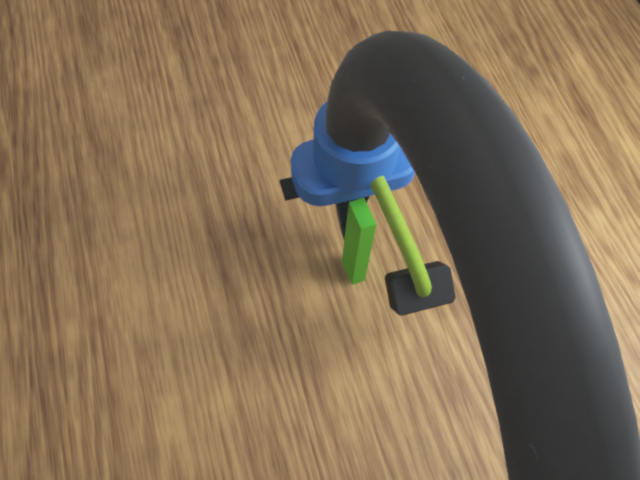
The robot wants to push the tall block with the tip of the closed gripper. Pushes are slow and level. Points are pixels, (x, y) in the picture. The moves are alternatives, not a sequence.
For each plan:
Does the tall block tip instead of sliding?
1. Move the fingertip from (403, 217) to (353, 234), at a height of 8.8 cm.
Yes.
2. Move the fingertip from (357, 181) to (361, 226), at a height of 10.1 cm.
Yes.
